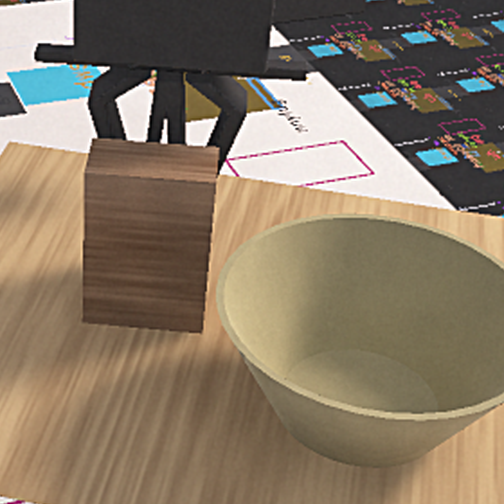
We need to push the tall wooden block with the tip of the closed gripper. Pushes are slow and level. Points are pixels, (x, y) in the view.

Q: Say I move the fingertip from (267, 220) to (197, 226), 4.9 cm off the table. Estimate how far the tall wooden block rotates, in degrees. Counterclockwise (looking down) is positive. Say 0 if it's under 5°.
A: 0
